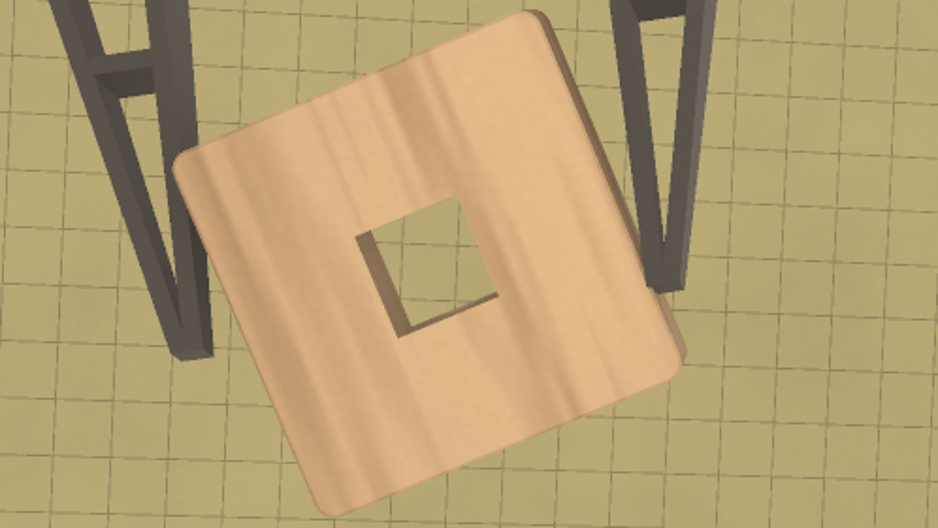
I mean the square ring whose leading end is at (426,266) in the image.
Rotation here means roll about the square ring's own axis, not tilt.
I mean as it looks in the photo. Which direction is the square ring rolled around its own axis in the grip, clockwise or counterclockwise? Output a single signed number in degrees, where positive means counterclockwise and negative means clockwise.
14
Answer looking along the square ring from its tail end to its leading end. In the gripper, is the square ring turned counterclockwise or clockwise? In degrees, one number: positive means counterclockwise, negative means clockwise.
-14
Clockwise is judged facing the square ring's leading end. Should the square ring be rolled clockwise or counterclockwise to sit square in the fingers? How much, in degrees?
clockwise, 14°
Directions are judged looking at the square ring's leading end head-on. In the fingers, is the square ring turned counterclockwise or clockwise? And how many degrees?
counterclockwise, 14°
